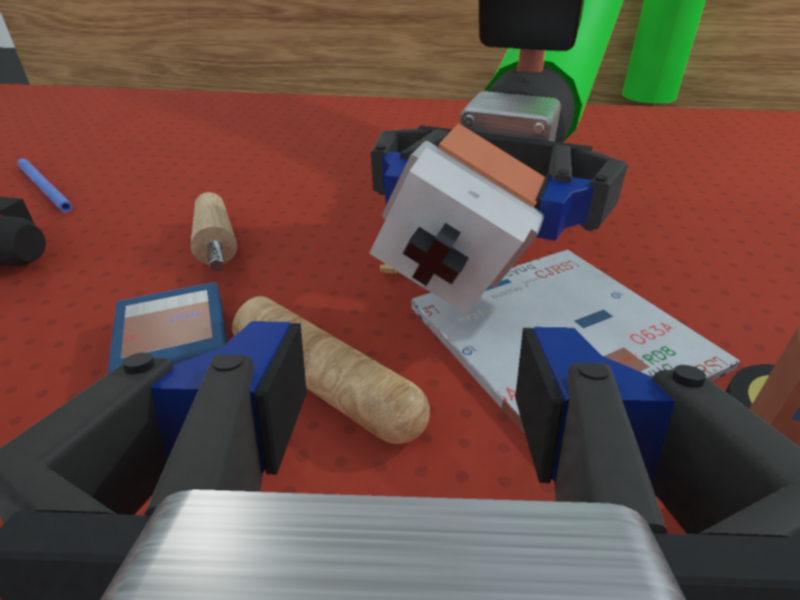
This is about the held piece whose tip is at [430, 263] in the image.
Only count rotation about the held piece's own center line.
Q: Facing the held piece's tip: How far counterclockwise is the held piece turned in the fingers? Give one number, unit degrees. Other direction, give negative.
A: -25
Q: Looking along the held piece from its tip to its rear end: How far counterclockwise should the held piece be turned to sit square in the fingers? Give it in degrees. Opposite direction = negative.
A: 25
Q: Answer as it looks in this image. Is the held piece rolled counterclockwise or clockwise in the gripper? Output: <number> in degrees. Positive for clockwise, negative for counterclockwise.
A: 25
